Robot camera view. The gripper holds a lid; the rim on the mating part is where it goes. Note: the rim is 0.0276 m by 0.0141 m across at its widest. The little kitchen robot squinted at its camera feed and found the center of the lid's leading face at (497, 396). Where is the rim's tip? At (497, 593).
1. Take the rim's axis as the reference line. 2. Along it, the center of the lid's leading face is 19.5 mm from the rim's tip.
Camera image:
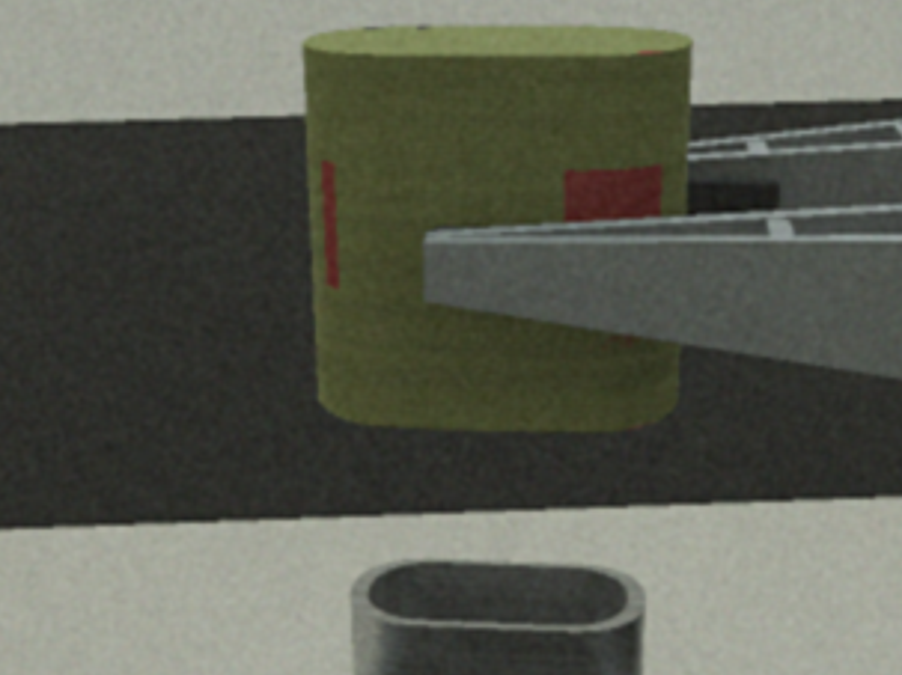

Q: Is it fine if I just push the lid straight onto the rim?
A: Yes. It's lined up and straight, so guide it straight on.

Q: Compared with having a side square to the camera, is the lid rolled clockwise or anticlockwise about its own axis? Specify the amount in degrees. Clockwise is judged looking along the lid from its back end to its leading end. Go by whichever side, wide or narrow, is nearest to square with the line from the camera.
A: Clockwise, 5 deg

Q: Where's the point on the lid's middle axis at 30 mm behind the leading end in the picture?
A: (496, 48)

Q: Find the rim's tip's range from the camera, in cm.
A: 15.3 cm

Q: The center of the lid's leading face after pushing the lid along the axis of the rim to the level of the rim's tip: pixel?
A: (497, 593)

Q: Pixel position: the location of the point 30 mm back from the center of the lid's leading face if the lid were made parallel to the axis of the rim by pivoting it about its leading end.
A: (496, 48)
